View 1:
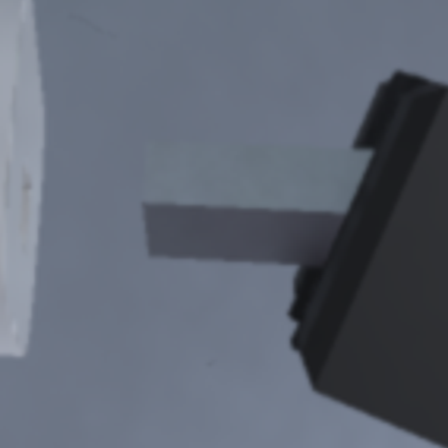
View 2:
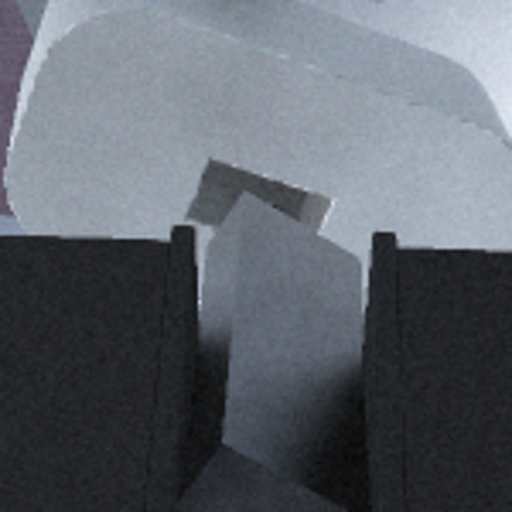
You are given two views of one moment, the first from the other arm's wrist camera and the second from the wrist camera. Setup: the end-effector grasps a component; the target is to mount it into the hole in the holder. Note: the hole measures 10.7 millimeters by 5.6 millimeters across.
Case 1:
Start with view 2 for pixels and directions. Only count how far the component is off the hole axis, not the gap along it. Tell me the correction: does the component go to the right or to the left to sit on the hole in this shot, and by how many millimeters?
To the left, 1.4 millimeters
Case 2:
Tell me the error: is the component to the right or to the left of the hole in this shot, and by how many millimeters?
To the right, 1.4 millimeters
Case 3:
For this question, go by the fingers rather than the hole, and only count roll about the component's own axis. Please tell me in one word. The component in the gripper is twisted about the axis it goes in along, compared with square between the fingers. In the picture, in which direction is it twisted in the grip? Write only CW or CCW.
CW
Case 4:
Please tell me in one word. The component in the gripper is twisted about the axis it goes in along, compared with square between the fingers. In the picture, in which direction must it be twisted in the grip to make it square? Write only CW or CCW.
CCW
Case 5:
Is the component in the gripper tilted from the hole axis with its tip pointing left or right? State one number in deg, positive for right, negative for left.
5
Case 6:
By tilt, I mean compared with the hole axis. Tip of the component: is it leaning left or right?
Right.
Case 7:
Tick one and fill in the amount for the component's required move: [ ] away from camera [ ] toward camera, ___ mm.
Away from camera, 0.9 mm
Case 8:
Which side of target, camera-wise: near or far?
Near.
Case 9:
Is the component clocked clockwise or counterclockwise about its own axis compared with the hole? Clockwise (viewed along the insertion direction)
clockwise
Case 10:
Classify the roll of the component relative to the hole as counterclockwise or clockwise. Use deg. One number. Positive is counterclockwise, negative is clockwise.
-11
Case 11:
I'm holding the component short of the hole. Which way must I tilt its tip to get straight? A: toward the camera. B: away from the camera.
A
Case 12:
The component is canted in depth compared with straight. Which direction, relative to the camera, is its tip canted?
Away from the camera
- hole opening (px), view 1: [25, 207]
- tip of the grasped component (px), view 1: [148, 200]
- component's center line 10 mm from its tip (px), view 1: [276, 206]
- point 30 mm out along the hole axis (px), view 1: [413, 233]
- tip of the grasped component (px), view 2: [284, 251]
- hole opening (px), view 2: [259, 209]
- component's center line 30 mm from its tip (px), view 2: [277, 473]
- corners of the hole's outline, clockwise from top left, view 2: [210, 159], [333, 200], [307, 257], [186, 219]
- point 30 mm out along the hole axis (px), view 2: [289, 412]
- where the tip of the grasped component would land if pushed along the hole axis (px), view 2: [275, 197]
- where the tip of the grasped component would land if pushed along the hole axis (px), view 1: [27, 192]
